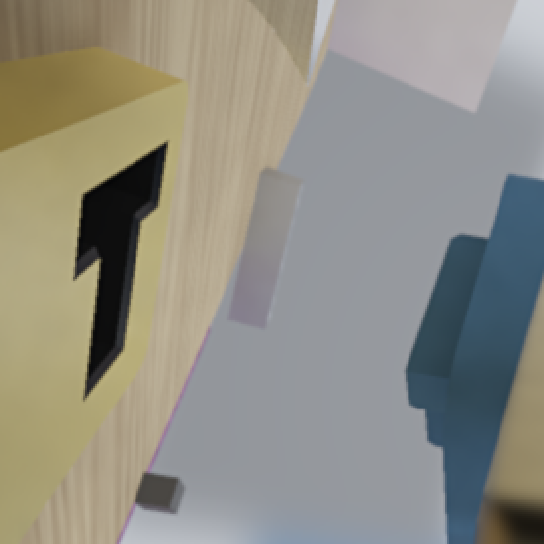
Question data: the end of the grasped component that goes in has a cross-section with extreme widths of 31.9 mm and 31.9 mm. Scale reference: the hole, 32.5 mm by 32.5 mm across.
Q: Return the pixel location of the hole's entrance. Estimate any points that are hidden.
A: [117, 276]
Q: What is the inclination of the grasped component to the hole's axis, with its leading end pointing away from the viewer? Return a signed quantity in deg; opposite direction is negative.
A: 20
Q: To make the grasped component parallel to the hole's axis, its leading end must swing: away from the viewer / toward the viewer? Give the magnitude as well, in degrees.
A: 20 degrees toward
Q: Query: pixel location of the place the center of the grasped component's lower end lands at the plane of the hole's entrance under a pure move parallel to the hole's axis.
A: [117, 276]
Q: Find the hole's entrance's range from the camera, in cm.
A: 11.9 cm
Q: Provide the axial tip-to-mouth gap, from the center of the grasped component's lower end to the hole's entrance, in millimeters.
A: 48
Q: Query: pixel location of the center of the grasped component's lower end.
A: [433, 361]
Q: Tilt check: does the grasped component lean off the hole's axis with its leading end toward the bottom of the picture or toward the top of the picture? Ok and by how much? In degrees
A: 6 degrees down
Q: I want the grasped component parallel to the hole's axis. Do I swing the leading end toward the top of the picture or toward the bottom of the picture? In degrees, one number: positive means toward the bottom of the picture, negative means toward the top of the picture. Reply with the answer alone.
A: -6
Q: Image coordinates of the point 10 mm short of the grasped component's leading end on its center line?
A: [489, 370]
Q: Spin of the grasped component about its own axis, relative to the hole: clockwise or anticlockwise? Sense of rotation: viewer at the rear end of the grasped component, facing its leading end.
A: anticlockwise
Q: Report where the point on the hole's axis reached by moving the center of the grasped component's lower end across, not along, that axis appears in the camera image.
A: [433, 361]
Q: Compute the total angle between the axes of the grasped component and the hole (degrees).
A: 21
